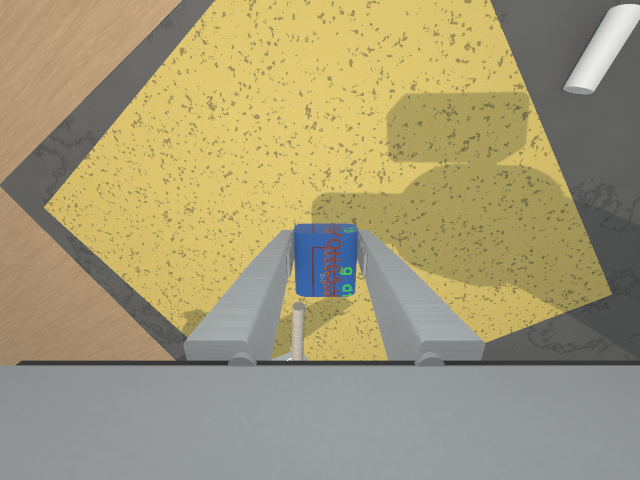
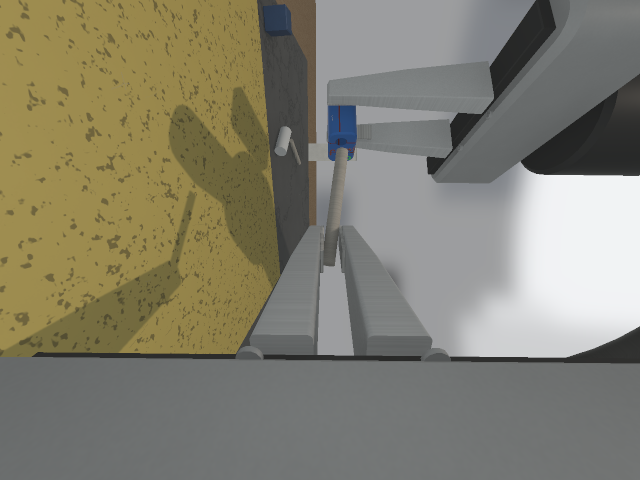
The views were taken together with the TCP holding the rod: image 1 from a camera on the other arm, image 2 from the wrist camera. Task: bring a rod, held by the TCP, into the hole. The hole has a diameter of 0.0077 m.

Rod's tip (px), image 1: (298,306)
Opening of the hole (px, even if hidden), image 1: (311,288)
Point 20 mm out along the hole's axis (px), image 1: (311,318)
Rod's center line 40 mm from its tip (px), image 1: (297,354)
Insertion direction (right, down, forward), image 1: [0.00, -0.94, -0.33]
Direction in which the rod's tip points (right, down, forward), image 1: [0.05, -0.89, -0.45]
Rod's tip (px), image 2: (342,151)
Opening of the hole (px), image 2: (341,141)
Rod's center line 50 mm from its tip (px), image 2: (332,230)
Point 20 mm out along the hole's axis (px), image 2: (341,170)
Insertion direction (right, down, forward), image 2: [0.00, -0.97, 0.24]
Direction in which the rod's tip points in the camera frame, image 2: [0.13, -0.95, 0.29]
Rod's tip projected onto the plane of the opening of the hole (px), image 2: (341,134)
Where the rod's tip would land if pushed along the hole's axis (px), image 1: (298,288)

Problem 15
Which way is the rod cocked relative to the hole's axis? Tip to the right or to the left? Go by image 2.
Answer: Right

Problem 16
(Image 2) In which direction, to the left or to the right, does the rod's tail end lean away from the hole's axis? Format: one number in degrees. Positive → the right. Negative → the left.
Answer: -7

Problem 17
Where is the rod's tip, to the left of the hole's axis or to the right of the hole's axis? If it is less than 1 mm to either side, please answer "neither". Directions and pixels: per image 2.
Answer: neither

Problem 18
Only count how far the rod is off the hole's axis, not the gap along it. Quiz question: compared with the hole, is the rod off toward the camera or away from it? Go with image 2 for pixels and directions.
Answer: Toward it

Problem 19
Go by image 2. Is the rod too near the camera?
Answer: Yes

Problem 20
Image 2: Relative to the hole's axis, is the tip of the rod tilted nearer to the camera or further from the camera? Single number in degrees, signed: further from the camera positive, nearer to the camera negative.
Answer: 4

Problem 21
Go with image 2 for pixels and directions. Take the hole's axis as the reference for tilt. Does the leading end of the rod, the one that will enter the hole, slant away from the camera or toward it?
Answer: away
